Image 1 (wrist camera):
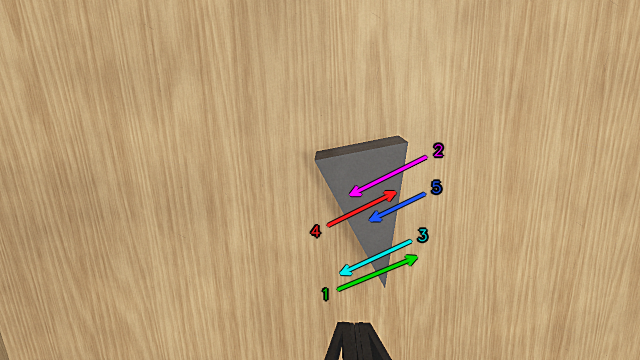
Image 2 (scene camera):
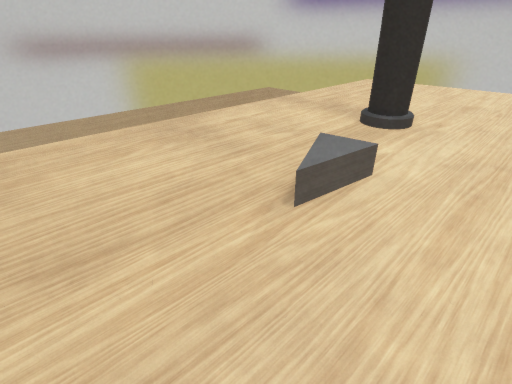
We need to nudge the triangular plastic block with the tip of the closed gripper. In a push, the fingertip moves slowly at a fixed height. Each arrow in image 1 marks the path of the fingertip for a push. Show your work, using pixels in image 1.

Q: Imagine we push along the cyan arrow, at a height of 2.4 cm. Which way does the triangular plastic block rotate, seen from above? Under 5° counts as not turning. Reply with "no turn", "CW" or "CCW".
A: Center of mass: (366, 193)
Path: (410, 241) to (341, 273)
Looking along the push, its line passes 5.3 cm left of the center of mass.
Pushing on the left turns it clockwise.
Answer: CW
